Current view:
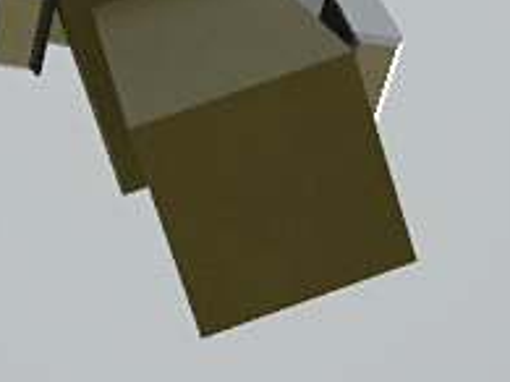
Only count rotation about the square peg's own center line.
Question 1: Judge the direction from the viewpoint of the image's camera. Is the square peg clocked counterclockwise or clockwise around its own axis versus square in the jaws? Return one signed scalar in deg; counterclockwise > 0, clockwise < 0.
29
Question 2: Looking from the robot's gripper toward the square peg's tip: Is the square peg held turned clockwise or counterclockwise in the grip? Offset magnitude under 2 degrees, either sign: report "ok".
Clockwise
